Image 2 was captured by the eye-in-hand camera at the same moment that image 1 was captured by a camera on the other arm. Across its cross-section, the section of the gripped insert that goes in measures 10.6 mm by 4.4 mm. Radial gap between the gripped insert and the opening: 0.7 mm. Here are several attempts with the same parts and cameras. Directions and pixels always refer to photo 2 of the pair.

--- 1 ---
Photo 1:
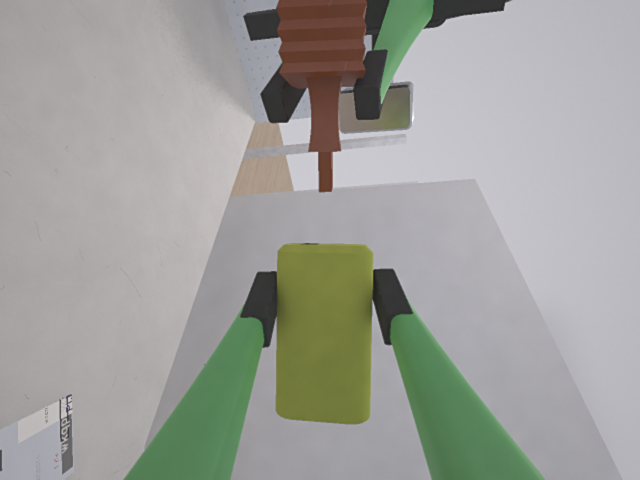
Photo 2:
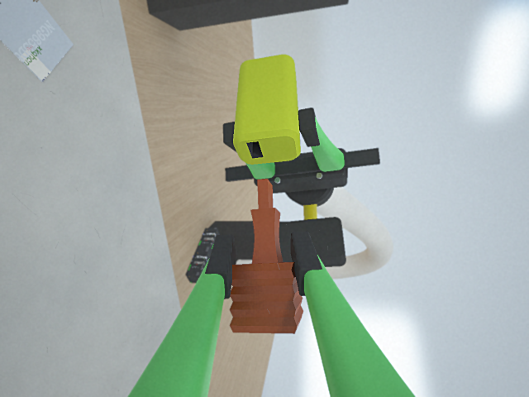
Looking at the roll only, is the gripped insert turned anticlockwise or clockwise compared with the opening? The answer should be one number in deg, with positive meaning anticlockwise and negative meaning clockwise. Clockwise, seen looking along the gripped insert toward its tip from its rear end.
2.1
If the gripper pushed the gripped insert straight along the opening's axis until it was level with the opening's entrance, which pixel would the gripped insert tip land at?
(265, 148)

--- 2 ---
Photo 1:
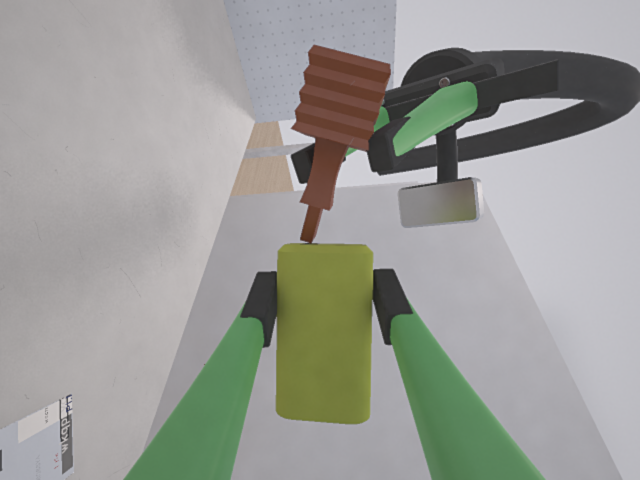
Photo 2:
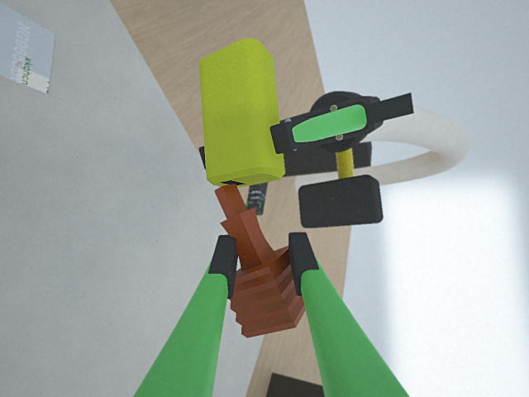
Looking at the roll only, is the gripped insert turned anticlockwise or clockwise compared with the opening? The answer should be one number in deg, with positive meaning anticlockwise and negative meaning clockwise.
1.1
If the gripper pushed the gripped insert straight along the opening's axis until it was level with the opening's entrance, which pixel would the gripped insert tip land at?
(224, 182)

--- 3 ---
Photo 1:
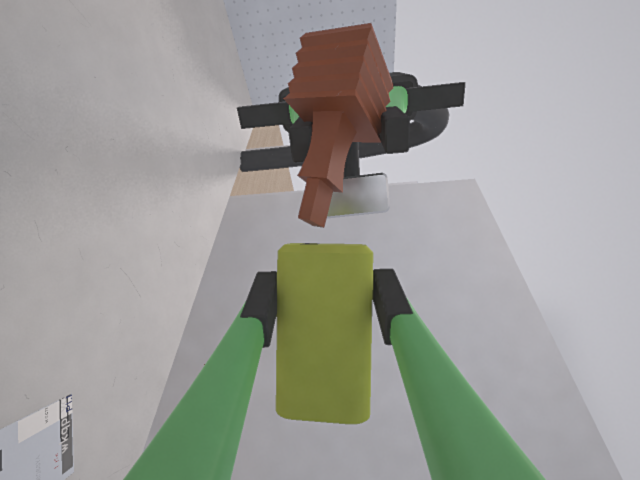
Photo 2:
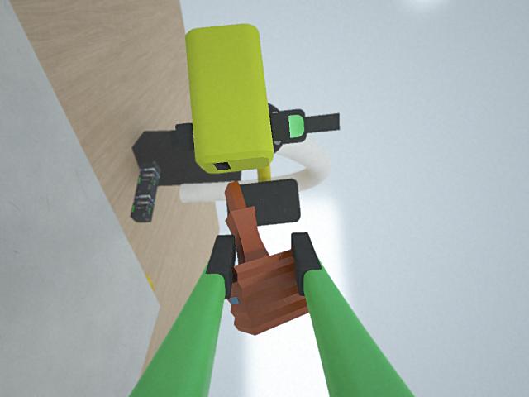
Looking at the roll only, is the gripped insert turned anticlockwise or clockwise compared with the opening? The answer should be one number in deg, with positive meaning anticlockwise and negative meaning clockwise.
-20.0
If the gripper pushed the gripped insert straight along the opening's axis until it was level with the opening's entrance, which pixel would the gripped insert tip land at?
(229, 171)

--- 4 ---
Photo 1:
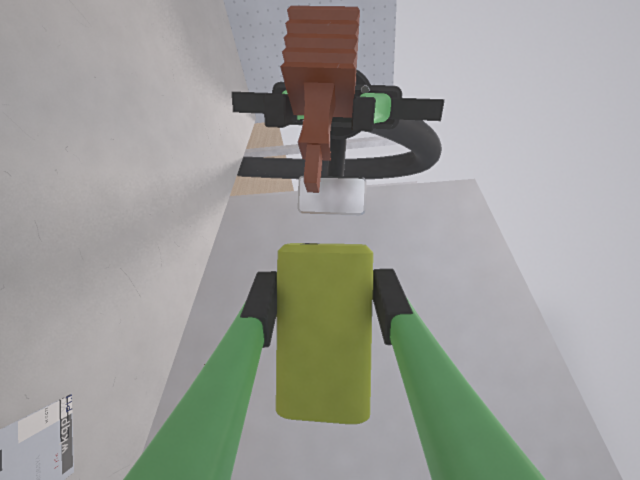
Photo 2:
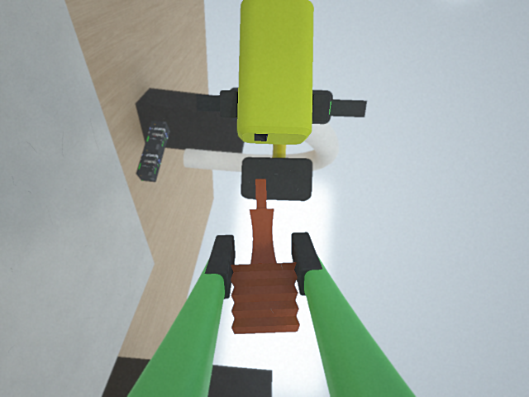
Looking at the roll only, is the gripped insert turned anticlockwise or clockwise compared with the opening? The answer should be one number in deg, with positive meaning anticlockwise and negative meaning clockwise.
2.0
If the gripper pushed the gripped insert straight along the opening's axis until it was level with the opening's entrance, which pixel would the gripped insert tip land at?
(261, 139)
